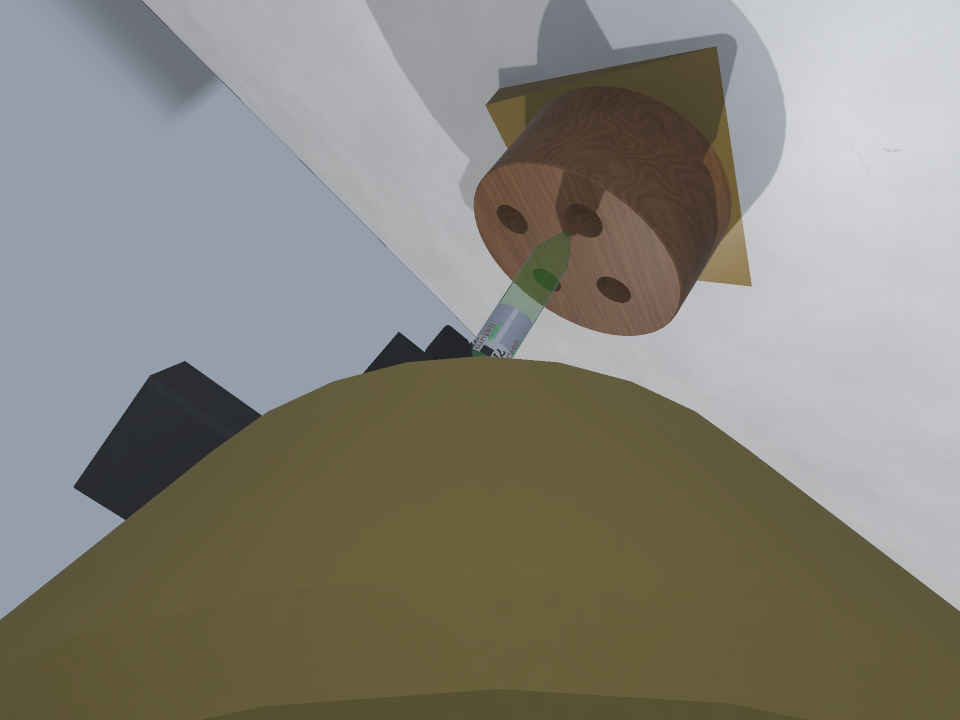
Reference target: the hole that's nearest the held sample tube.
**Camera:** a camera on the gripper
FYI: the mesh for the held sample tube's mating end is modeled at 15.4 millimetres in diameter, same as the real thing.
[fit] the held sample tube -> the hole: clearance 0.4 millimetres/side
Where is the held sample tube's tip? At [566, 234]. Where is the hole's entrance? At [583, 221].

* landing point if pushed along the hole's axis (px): [567, 233]

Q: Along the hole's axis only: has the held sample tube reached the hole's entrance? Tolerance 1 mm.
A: yes
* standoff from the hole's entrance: 0 mm
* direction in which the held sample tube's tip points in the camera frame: [0.52, -0.81, 0.25]
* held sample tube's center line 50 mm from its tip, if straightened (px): [496, 329]

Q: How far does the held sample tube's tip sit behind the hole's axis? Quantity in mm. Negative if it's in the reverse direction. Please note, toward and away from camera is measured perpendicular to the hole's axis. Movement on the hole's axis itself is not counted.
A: 12

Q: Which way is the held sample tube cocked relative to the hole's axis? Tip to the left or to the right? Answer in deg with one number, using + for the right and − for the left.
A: -4

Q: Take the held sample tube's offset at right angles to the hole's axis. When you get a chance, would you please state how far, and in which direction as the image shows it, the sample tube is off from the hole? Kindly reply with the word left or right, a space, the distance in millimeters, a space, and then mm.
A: left 2 mm

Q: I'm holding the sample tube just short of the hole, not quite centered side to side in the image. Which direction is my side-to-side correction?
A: Rightward.
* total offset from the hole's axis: 12 mm
